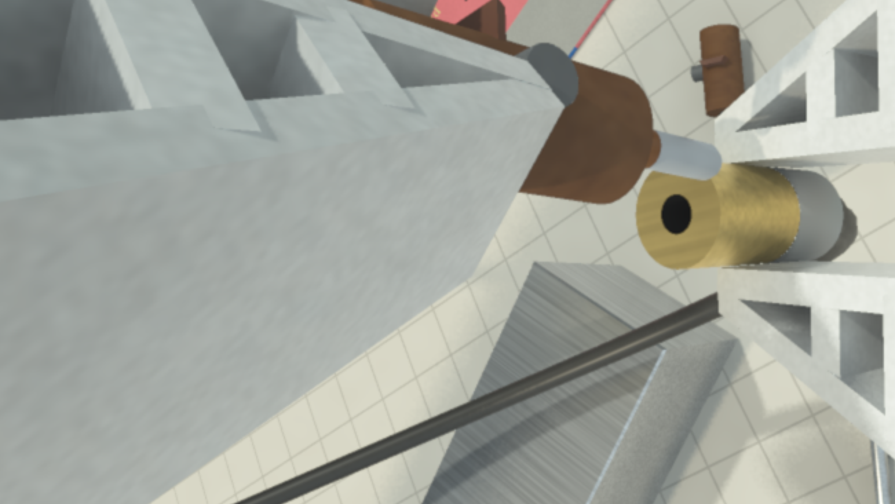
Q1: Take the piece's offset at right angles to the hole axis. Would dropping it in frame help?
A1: Yes
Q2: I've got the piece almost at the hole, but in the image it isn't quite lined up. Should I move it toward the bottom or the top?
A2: bottom
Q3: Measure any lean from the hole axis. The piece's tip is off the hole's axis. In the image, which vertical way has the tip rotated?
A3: Down
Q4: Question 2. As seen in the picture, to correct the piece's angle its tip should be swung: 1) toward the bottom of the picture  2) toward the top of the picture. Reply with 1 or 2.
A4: 2
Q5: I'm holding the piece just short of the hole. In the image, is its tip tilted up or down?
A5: Down
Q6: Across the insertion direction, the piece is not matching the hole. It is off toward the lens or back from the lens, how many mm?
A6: Toward the lens, 4 mm.
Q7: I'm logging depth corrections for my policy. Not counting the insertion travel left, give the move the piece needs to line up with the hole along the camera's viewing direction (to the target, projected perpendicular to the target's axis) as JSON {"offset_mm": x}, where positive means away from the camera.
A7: {"offset_mm": 4}
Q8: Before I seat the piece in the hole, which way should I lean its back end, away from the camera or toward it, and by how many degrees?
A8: Toward the camera, by 4 degrees.
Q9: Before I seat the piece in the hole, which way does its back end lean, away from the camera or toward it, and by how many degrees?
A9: Away from the camera, by 4 degrees.
